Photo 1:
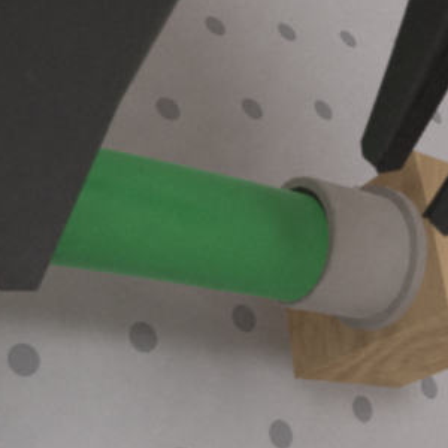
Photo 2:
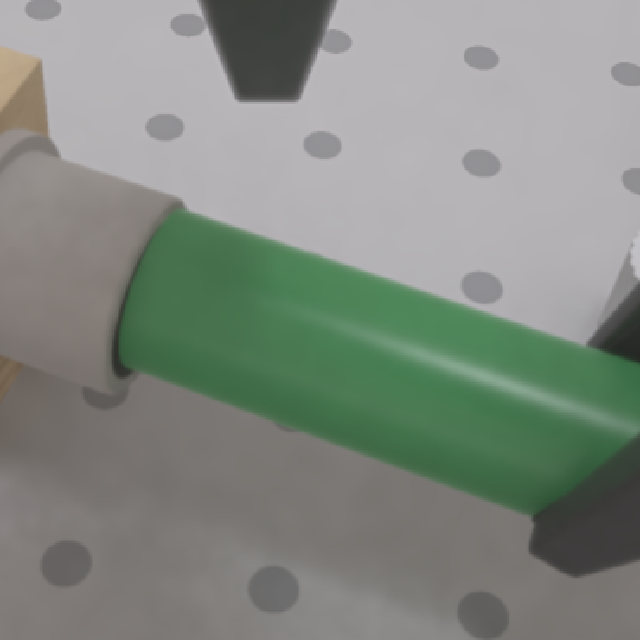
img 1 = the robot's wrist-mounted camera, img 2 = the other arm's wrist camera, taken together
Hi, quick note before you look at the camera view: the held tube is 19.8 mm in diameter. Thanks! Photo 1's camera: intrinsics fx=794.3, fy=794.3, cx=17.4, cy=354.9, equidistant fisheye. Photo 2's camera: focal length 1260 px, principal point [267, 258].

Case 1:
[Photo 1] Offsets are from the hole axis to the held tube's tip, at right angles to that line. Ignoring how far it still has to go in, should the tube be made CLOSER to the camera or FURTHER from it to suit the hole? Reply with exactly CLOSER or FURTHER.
FURTHER
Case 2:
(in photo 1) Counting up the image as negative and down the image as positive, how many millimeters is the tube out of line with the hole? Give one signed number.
+1.1 mm
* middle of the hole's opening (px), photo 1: [292, 240]
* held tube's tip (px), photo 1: [293, 247]
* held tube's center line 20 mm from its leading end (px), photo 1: [201, 228]
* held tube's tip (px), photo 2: [156, 288]
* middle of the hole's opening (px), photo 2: [149, 297]
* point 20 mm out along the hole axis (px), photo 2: [309, 353]
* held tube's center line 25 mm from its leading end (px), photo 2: [356, 359]
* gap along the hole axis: 0.2 mm
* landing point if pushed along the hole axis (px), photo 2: [154, 287]
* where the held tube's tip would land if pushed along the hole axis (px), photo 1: [294, 247]
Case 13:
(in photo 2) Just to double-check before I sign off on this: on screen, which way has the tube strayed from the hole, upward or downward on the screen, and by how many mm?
Upward, 1.3 mm
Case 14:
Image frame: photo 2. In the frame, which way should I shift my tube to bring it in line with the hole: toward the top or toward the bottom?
bottom
